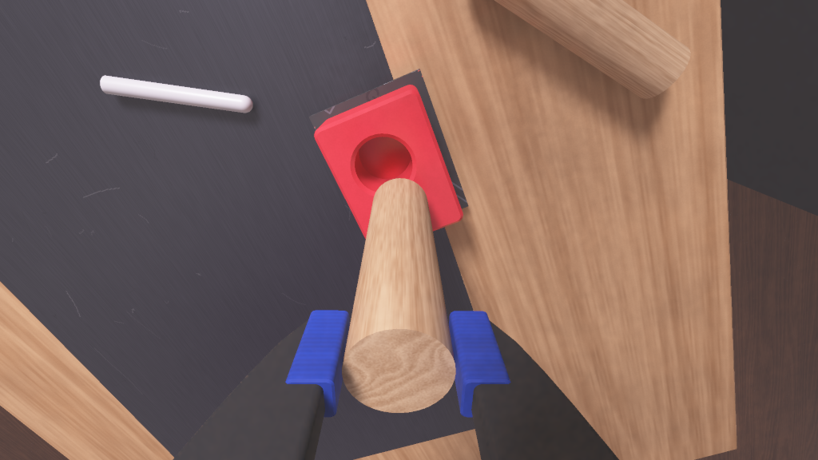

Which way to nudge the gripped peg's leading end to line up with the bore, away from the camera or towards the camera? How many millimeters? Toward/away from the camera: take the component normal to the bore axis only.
towards, 17 mm
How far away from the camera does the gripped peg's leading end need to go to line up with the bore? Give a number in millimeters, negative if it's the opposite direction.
-17
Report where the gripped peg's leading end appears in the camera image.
(400, 204)
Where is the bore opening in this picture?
(383, 166)
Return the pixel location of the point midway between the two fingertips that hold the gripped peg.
(399, 326)
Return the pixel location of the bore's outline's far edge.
(382, 194)
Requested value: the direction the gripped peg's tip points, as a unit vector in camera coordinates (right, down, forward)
[-0.02, -0.43, 0.90]
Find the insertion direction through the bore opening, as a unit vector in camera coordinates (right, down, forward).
[-0.02, -0.43, 0.90]
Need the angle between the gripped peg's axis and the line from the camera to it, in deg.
21.9°
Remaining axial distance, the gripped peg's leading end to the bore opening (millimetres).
8 mm
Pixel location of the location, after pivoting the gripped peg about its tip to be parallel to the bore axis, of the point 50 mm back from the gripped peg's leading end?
(400, 252)
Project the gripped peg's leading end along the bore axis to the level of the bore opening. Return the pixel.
(400, 198)
